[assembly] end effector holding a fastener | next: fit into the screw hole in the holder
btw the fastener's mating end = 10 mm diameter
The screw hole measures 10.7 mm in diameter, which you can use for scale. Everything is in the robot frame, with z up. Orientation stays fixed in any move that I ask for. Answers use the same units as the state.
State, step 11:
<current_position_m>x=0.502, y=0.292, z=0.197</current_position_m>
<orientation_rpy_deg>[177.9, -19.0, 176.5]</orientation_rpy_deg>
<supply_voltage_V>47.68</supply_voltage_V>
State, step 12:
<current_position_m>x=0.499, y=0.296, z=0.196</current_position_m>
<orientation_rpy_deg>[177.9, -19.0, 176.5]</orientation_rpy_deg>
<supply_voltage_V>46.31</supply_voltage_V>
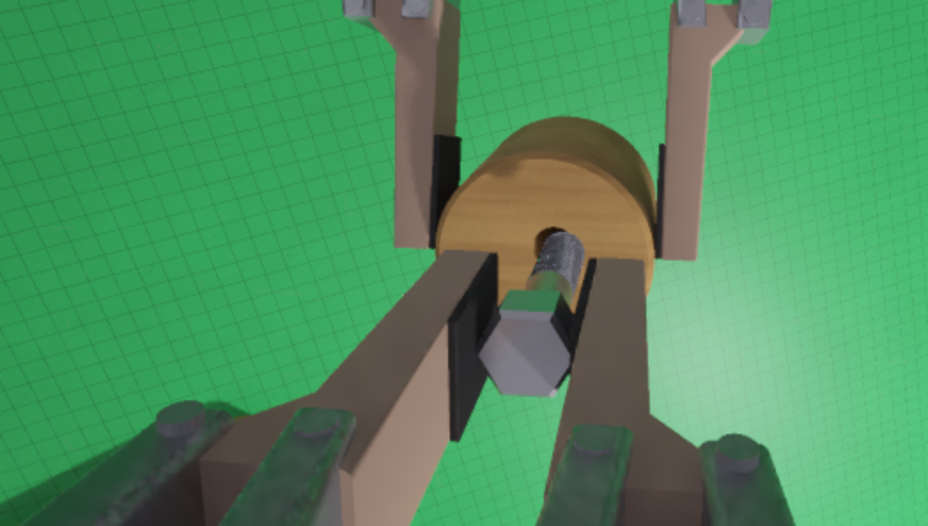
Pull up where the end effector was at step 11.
x=0.502, y=0.292, z=0.197

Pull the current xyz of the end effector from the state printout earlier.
x=0.499, y=0.296, z=0.196

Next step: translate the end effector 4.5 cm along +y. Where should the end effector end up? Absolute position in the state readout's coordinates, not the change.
x=0.499, y=0.341, z=0.196
